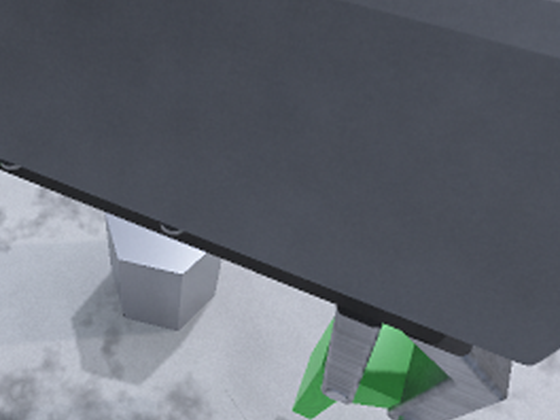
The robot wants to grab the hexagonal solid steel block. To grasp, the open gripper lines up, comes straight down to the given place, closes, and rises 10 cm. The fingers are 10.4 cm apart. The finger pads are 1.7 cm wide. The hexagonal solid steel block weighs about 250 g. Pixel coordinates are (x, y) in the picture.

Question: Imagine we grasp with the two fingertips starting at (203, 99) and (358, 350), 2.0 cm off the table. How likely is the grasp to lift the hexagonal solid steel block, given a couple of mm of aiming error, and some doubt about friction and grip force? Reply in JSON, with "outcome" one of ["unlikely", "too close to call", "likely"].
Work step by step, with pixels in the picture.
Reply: Way in: clear.
Between the pads: nothing. They close 1.3 cm to the side of it.
Answer: {"outcome": "unlikely"}
